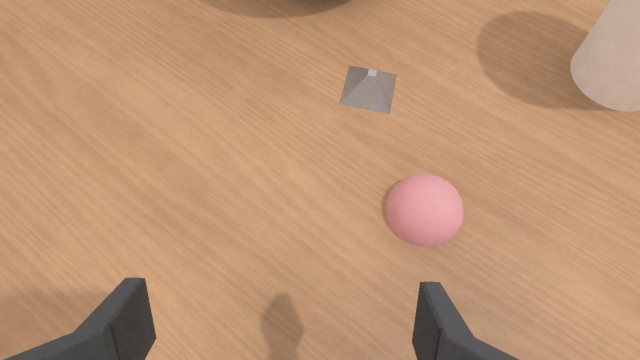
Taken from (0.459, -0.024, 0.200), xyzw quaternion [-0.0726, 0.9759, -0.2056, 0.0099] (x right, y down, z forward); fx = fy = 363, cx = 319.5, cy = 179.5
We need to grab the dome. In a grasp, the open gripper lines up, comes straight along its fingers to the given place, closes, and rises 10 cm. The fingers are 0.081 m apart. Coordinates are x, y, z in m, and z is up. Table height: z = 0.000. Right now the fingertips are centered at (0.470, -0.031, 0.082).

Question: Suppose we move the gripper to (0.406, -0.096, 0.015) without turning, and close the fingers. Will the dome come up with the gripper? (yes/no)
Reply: no

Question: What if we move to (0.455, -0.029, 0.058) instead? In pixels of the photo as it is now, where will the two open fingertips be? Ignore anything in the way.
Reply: (215, 326) and (438, 329)

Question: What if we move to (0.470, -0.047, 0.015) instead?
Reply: (218, 285) and (382, 287)

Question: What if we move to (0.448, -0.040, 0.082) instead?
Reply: (228, 288) and (486, 291)

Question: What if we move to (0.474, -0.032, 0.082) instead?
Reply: (138, 303) and (401, 306)
